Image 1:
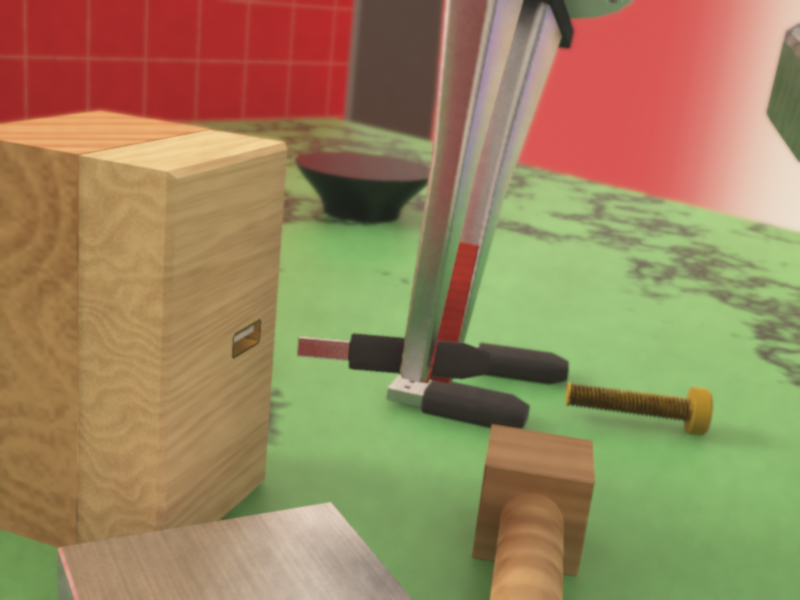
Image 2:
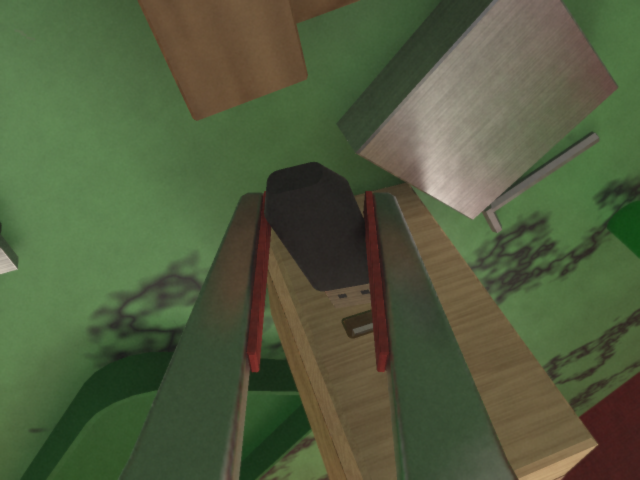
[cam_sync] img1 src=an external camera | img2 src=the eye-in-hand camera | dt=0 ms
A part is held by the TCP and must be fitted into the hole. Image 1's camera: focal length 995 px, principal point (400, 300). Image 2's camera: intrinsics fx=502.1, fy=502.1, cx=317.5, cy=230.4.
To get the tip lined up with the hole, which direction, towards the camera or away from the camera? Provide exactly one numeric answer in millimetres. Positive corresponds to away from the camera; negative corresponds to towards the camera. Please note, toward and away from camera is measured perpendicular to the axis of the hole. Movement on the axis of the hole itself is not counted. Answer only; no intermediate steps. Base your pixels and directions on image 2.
1.4

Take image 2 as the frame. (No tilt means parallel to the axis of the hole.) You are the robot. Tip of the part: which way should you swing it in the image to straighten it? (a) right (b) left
b

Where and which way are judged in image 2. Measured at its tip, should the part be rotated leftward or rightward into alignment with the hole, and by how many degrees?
Leftward, 16.6°

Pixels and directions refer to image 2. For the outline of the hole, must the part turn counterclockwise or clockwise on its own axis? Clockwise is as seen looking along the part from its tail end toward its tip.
Counterclockwise

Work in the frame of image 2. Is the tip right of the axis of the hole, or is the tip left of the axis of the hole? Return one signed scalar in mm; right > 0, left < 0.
-3.3

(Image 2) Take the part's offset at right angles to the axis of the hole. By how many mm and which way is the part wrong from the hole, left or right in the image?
3.3 mm left

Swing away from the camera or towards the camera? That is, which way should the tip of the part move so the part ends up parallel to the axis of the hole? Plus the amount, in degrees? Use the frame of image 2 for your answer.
Towards, 10.5°
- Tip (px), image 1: (299, 346)
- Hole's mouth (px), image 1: (246, 338)
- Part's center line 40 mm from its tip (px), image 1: (468, 361)
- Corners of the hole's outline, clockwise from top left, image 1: (233, 335), (260, 320), (258, 341), (232, 357)
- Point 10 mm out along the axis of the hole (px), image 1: (284, 347)
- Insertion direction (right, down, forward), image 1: [-0.93, -0.20, 0.30]
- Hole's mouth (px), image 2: (369, 321)
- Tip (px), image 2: (359, 296)
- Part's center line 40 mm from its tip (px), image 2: (302, 193)
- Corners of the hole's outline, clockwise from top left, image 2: (342, 320), (388, 306), (397, 322), (350, 337)
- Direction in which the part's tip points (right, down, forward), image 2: [0.31, 0.55, 0.78]
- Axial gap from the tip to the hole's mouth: 12.1 mm
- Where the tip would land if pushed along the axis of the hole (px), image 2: (356, 324)
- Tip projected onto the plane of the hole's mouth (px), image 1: (253, 335)

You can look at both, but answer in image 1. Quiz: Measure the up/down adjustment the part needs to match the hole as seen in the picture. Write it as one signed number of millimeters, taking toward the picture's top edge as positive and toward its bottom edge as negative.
-1.0 mm
